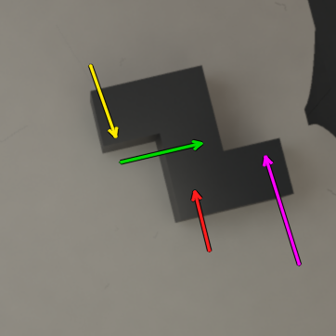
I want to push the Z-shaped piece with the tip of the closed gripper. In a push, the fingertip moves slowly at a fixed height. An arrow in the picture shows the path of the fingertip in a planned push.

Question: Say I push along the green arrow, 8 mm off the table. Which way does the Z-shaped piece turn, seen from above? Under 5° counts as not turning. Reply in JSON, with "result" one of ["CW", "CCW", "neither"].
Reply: {"result": "neither"}
